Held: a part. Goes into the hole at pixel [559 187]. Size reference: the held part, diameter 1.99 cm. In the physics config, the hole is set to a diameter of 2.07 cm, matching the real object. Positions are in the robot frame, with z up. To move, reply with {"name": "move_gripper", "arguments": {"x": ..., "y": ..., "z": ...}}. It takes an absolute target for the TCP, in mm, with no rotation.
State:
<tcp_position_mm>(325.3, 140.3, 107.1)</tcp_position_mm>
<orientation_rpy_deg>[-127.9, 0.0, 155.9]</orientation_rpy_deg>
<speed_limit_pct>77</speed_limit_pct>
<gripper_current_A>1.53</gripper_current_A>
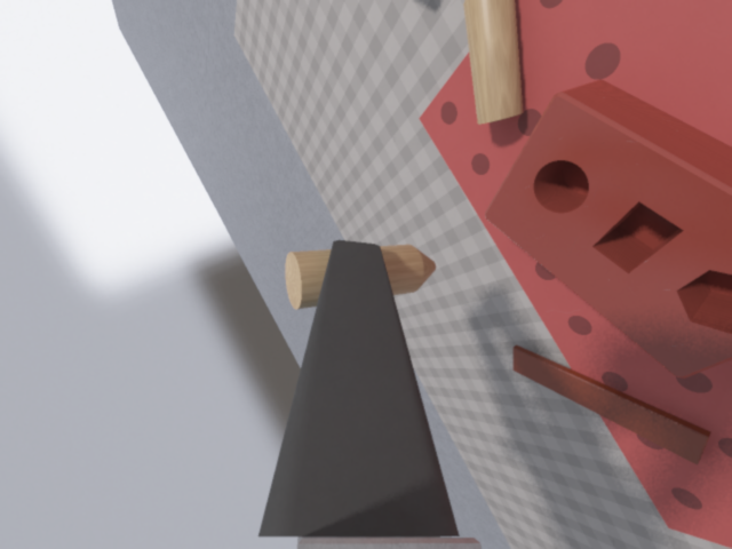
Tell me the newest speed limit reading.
77%
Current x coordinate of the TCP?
325.3
